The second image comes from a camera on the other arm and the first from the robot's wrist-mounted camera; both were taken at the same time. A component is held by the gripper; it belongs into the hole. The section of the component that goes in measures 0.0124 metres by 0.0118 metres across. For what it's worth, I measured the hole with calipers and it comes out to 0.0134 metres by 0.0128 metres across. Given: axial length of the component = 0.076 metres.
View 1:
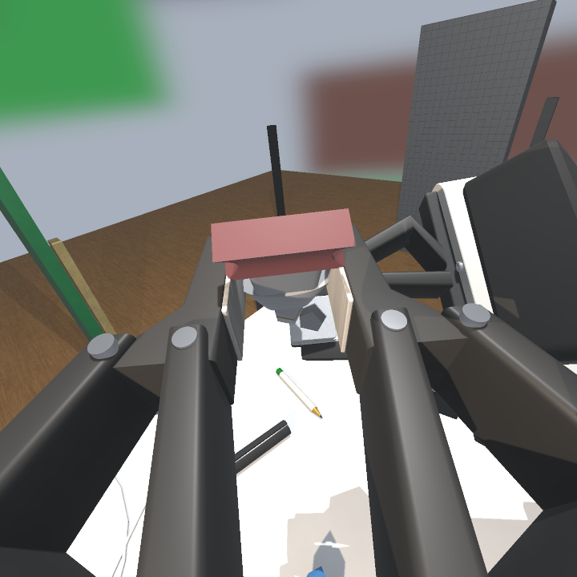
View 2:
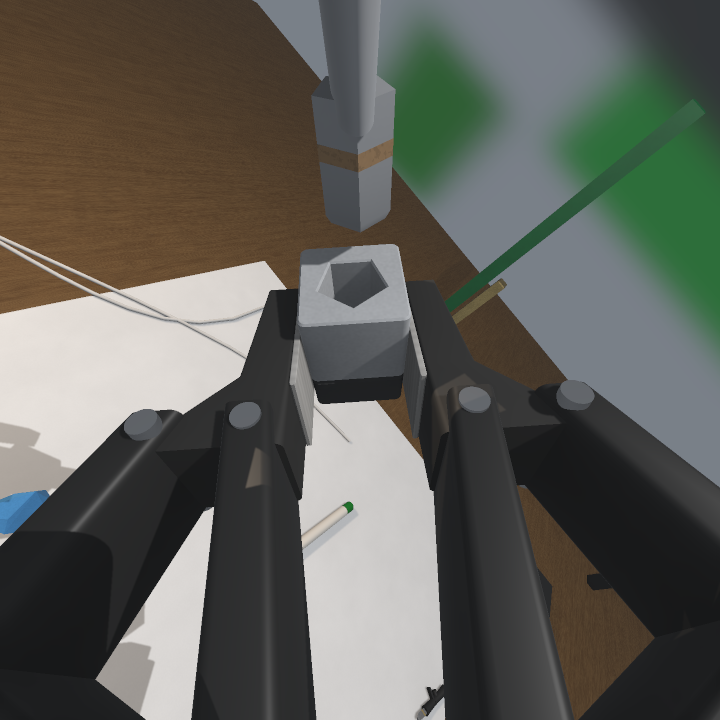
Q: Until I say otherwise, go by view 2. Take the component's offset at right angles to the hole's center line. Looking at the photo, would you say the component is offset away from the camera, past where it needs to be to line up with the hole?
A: Yes

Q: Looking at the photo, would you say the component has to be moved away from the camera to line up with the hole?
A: No

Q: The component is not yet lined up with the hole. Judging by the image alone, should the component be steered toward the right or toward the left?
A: Toward the left

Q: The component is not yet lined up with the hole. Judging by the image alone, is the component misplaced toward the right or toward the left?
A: Toward the right

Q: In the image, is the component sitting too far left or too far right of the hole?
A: Right

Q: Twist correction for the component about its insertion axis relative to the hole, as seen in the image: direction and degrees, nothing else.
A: clockwise 2°

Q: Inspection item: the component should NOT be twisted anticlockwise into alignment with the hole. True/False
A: True
